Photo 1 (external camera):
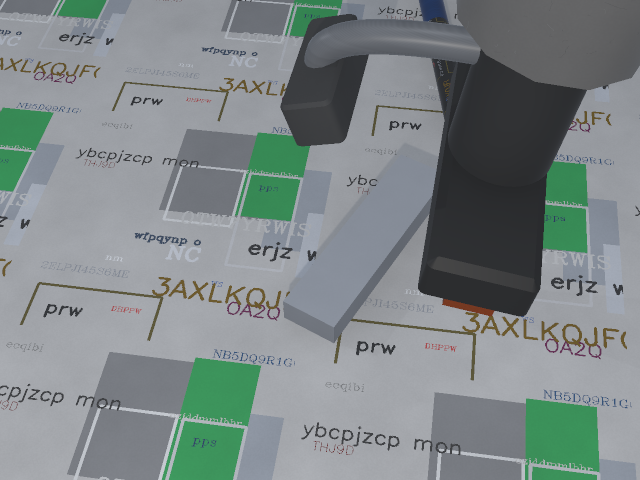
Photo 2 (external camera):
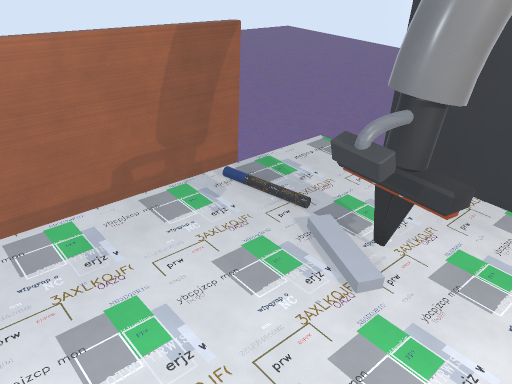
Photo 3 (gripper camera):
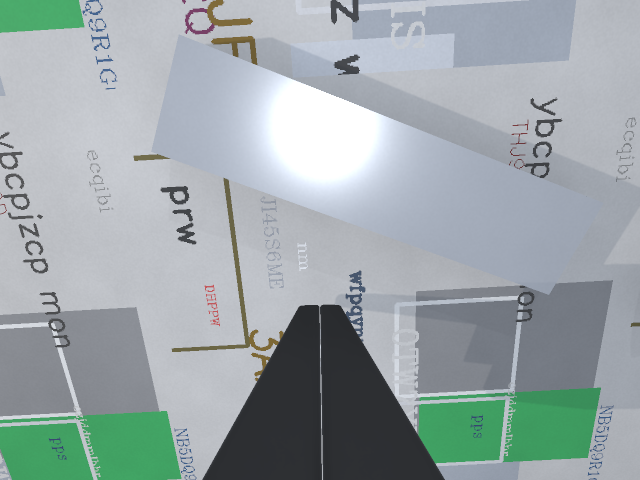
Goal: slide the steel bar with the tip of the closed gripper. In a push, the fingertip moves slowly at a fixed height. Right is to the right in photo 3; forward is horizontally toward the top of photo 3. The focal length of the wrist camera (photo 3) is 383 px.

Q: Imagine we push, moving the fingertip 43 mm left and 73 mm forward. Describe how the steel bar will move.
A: It slides, and turns clockwise by about 15° (seen from above).
